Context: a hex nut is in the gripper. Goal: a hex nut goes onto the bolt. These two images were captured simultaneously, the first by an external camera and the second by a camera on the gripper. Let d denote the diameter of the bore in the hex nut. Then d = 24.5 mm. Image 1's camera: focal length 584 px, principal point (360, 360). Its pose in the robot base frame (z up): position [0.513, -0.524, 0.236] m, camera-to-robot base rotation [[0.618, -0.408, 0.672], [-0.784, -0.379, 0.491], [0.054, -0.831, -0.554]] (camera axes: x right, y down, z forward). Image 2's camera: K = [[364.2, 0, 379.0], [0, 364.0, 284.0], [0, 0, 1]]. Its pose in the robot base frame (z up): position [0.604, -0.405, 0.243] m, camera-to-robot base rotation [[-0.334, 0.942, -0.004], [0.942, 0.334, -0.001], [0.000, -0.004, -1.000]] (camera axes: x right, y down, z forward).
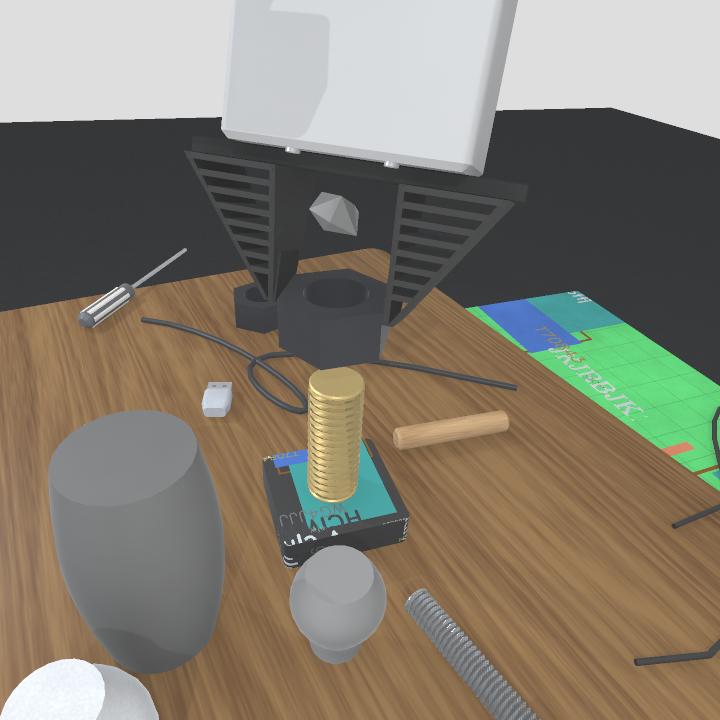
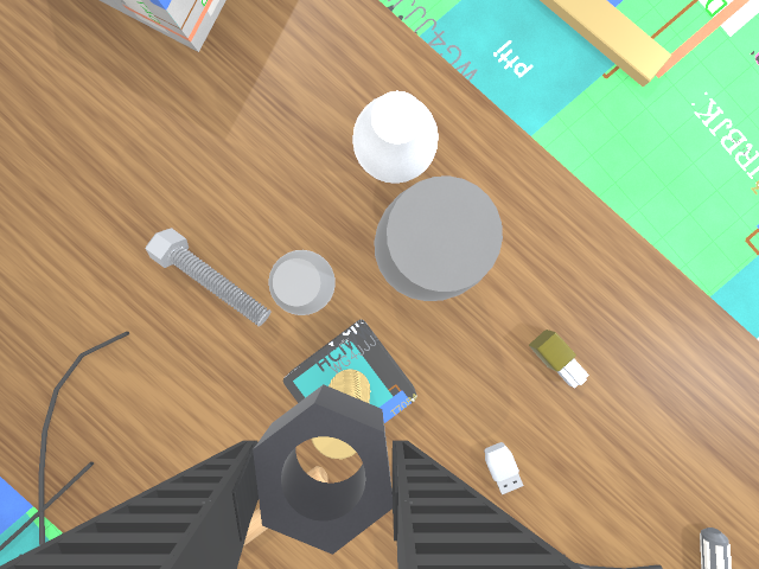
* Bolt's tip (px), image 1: (336, 380)
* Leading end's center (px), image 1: (335, 339)
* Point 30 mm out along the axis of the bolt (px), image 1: (339, 317)
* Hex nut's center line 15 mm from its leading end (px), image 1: (335, 305)
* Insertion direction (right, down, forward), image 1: [-0.05, 0.83, 0.55]
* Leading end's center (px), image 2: (331, 447)
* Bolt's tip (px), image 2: (338, 431)
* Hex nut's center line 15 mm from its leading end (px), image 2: (325, 469)
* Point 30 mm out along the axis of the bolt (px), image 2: (327, 468)
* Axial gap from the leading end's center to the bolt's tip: 22 mm
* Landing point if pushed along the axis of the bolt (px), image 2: (338, 423)
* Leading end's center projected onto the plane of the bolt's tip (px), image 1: (333, 384)
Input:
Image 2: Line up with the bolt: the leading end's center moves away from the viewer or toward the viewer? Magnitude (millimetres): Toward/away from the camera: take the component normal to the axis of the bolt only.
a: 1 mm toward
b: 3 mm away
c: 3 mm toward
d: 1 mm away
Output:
b
